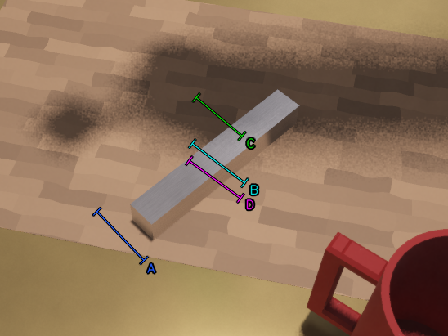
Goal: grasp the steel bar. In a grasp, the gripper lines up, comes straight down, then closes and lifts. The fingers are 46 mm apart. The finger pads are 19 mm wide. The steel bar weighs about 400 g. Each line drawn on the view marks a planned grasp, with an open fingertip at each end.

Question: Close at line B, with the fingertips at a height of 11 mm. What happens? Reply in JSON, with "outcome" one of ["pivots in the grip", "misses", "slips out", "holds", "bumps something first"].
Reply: {"outcome": "holds"}
